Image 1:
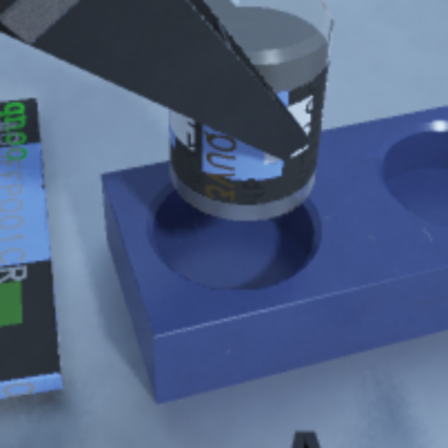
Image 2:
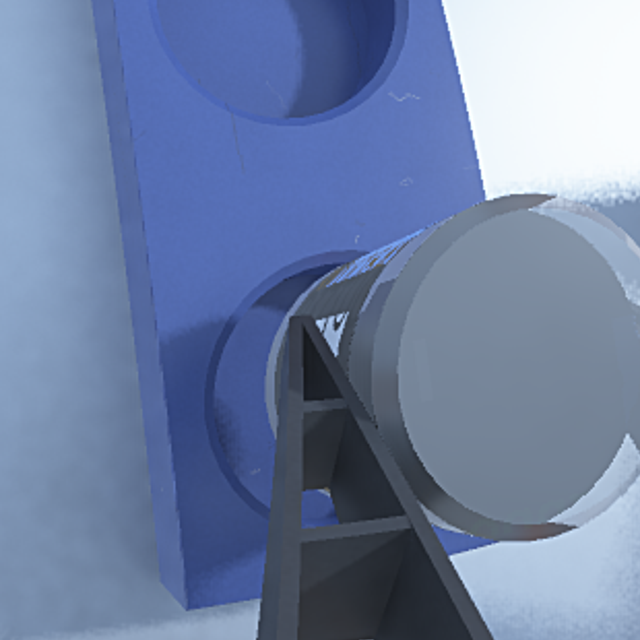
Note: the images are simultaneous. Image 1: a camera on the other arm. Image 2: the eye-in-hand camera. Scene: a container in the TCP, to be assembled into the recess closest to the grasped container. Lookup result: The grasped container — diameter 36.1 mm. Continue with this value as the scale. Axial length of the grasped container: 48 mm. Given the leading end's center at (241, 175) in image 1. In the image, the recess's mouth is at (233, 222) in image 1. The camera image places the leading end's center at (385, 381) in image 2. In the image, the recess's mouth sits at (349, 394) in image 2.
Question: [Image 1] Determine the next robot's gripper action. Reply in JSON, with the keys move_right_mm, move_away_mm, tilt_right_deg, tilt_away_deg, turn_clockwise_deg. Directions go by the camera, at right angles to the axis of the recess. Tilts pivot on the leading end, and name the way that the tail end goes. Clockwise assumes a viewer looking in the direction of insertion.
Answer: {"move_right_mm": -1.6, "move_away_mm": -0.5, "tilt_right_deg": 0, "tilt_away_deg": 0, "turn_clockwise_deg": 0}
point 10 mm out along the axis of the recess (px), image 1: (234, 194)
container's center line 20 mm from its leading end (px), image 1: (244, 111)
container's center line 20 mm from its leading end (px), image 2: (439, 376)
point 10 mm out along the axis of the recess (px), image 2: (371, 393)
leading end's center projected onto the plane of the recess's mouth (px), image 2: (349, 384)
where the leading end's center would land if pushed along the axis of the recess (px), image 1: (239, 221)
